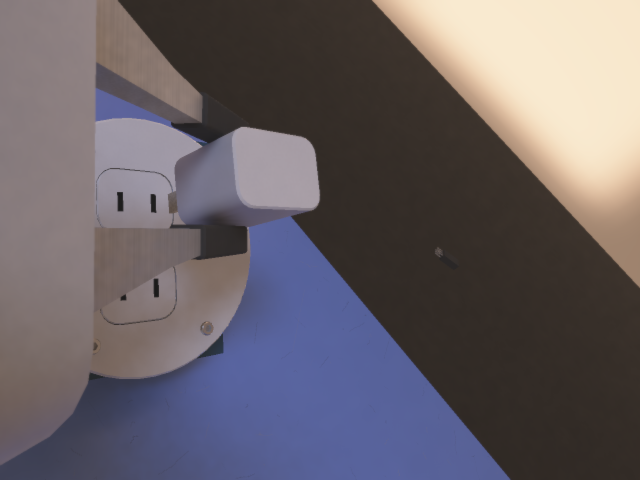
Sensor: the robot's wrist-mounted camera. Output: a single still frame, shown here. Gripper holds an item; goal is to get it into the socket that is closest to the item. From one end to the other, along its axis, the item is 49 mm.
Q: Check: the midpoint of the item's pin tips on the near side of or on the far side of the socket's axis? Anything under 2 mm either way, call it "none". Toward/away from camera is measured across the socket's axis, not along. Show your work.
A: Leading end at (187, 204), socket at (137, 202)
Gap along the axis ≈ 26.6 mm
Pushed straight in, it lands at (147, 212)
Its miss has a component of 7.7 px to the far side
Scale that way ≈ 2.52 px/mm
Offset = 7.7 / 2.52 = 3.1 mm
Answer: Far side

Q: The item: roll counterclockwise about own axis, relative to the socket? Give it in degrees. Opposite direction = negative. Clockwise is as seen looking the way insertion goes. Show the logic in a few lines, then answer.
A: Across its leading end, its midline runs from (186, 195) to (188, 214)
Matched to the socket, that would run from (186, 195) to (188, 214)
So it's rolled about 0°
Answer: 0

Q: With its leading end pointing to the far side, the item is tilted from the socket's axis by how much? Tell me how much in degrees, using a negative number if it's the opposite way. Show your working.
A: Leading end at (187, 204)
30 mm back along its center line: (239, 185)
If it were straight, that would be at (244, 194)
The difference has a component of 2.3 px to the near side
At about 2.67 px/mm, that's 2.3 / 2.67 = 0.9 mm
Its tail end leans asin(0.9 / 30) = 2° that way, so its leading end points to the far side
Answer: +2

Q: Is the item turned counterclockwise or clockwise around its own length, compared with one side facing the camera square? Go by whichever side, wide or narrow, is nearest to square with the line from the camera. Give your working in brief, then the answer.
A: Across its leading end, its midline runs from (186, 195) to (188, 214)
Square to the camera, that would run from (183, 195) to (191, 213)
So it's rolled about 20° clockwise
Answer: Clockwise

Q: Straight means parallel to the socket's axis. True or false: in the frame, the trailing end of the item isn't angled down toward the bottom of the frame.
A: True

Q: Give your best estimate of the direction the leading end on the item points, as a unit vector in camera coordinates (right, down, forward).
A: [-0.69, 0.14, 0.71]

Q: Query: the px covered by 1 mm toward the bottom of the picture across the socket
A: 2.8

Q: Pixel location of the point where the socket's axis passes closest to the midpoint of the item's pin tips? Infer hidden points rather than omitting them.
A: (176, 194)
